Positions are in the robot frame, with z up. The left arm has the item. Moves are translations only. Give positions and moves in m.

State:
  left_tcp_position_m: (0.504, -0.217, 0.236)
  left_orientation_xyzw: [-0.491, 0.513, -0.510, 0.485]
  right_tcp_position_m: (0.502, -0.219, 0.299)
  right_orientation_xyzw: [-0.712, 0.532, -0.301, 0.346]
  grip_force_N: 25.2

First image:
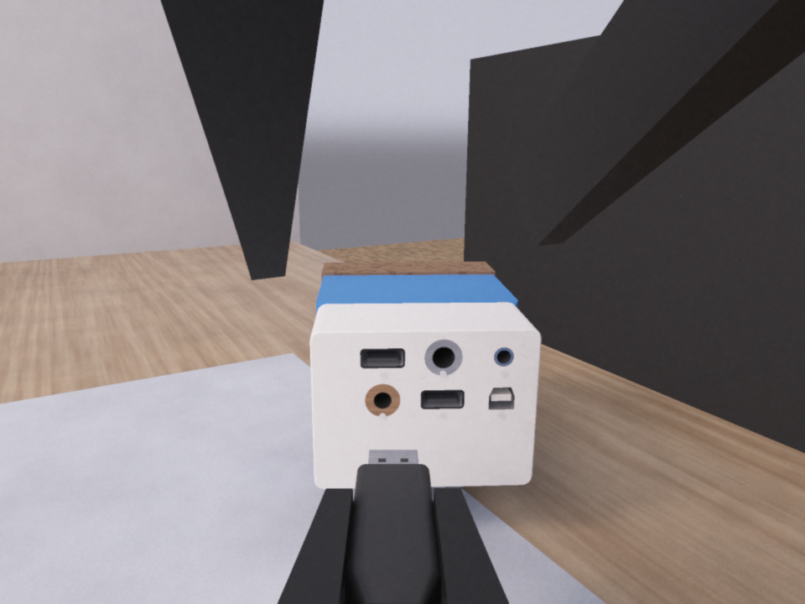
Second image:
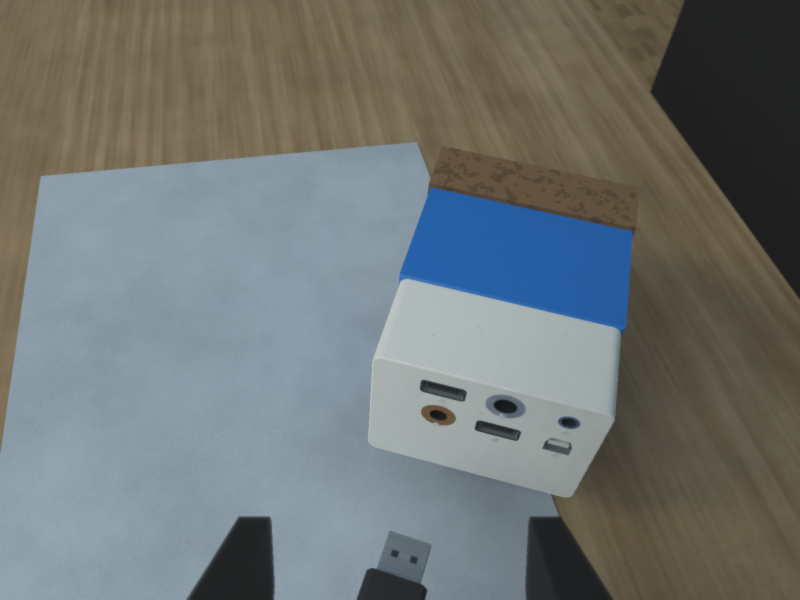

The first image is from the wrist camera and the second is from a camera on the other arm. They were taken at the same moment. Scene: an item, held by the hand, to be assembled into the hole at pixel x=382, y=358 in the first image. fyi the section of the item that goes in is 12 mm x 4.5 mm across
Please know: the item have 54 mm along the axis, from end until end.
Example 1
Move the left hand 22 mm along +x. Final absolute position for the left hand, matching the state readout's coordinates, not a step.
(0.526, -0.217, 0.236)
